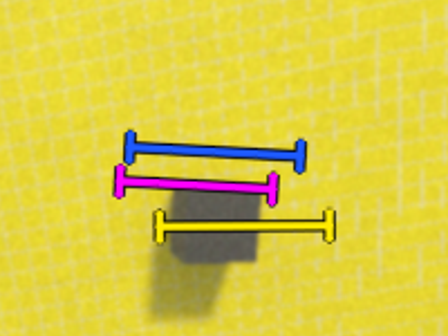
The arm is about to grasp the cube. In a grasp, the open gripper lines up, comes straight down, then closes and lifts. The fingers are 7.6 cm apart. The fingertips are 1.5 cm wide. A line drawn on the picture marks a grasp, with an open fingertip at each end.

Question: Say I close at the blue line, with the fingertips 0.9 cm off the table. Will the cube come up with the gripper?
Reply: No.
